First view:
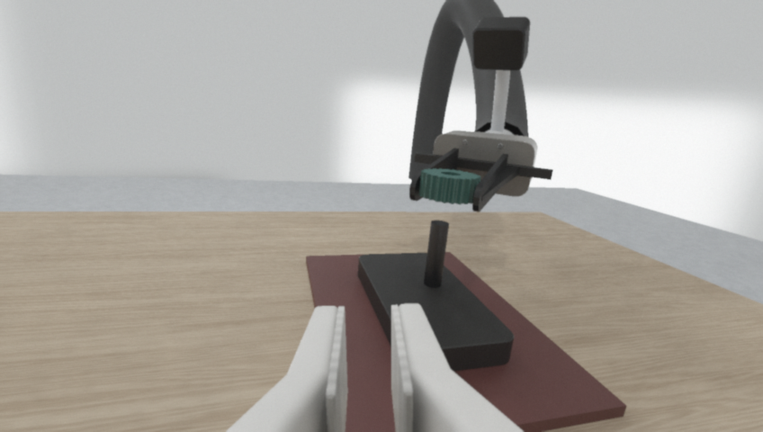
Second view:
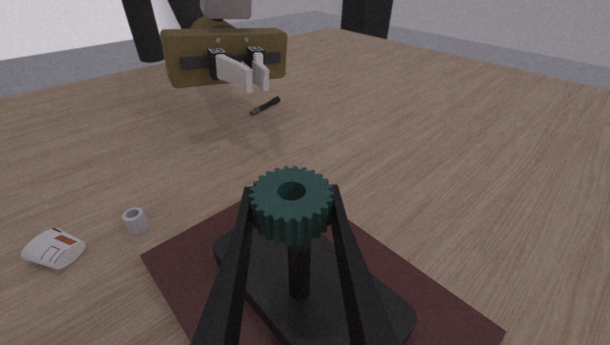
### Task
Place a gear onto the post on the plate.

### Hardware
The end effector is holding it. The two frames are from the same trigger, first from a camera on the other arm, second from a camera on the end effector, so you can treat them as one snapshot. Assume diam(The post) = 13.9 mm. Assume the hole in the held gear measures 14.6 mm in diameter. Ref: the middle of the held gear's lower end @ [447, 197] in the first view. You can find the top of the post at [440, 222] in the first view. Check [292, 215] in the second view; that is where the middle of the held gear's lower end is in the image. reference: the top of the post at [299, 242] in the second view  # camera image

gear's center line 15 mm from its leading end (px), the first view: [450, 176]
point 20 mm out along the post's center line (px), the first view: [443, 197]
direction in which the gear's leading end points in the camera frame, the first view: [-0.08, 0.96, 0.27]
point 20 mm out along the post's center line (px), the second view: [299, 218]
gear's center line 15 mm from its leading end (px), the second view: [291, 194]
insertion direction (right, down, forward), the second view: [-0.01, 0.79, 0.61]
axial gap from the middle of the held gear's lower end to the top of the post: 20.8 mm
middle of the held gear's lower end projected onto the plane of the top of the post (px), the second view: [292, 240]
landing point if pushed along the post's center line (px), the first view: [444, 224]

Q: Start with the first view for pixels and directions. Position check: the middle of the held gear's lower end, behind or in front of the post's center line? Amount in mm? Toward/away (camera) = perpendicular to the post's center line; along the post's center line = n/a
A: in front, 2.5 mm

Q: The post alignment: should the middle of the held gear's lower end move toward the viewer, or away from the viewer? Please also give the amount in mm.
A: away, 2.5 mm

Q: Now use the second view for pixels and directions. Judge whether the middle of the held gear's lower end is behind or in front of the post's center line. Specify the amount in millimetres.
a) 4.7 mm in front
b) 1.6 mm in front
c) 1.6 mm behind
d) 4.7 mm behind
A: c
